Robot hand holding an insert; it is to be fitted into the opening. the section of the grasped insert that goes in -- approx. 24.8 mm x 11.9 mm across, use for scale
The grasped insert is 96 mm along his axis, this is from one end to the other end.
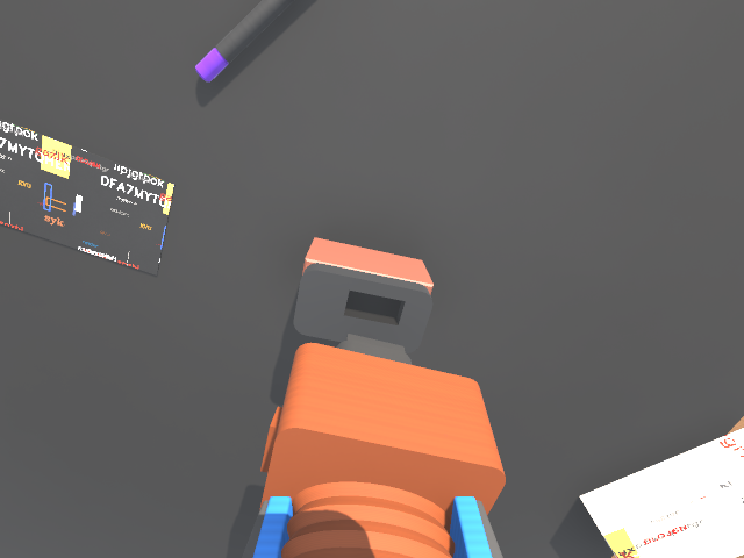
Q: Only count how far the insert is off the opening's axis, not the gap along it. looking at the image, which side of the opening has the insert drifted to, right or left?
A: left
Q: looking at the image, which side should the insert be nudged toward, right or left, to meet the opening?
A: right
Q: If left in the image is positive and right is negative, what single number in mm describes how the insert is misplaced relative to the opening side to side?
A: +1.9 mm
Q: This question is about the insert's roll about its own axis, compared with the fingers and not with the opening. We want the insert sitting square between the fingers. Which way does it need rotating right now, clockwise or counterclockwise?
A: It needs rotating counterclockwise, by 15°.
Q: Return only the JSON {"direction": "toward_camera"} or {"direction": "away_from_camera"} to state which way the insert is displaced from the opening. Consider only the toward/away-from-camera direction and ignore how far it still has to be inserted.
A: {"direction": "away_from_camera"}
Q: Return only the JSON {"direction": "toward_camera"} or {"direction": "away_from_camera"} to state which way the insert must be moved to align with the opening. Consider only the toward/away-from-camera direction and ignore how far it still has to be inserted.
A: {"direction": "toward_camera"}
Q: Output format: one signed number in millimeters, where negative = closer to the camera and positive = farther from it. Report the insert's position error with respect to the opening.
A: 13.1
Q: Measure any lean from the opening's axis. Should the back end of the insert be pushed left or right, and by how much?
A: Right, 2°
